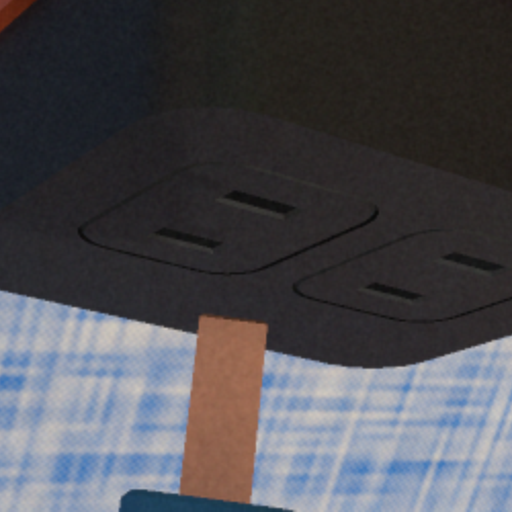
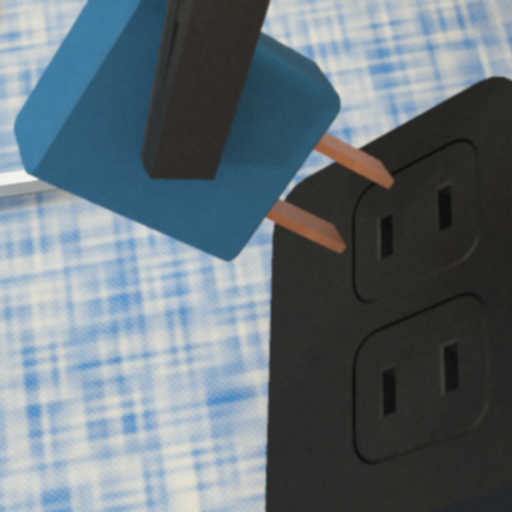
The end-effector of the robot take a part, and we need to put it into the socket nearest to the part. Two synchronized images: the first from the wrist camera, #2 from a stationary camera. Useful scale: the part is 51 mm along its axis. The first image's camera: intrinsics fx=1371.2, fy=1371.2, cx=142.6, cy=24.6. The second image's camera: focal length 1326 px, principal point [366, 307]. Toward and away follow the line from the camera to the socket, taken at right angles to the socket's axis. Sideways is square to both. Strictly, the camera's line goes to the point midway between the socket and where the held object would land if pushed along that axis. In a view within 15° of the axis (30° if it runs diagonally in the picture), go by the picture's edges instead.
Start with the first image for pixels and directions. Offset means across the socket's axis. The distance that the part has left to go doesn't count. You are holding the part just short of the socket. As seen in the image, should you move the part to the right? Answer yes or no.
No
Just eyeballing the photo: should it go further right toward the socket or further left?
It should go further left.
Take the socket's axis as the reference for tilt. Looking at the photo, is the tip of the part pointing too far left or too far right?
It's pointing too far right.
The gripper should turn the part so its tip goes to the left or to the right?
So the tip goes to the left.
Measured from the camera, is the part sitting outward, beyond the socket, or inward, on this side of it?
Outward
